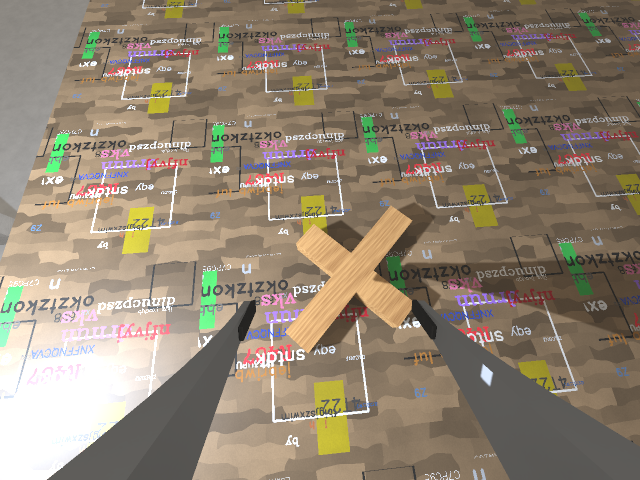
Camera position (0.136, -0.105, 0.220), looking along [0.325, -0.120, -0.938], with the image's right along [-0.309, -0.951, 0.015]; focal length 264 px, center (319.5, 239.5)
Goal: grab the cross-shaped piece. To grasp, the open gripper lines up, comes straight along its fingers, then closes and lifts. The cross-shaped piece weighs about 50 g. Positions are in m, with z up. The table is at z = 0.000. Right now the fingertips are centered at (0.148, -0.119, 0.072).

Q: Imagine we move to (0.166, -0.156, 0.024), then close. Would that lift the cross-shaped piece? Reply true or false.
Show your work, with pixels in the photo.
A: Open fingertips: (311, 274) and (423, 274)
Their height above the table: 0.024 m
Way in: clear.
Between the pads: nothing. They close 0.006 m short of it.
Answer: false
